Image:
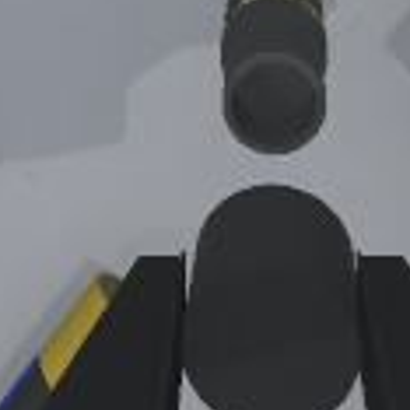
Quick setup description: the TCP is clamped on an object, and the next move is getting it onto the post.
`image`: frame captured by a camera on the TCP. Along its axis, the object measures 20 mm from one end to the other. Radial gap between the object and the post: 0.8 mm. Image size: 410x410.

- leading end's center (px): (274,257)
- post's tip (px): (274,104)
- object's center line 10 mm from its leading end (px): (272,301)
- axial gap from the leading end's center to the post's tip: 37.3 mm
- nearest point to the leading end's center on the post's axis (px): (274,209)
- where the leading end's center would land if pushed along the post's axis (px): (274,143)
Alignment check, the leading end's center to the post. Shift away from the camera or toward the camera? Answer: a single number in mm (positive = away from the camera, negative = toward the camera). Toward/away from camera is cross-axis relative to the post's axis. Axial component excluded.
-8.5
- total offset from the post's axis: 8.5 mm
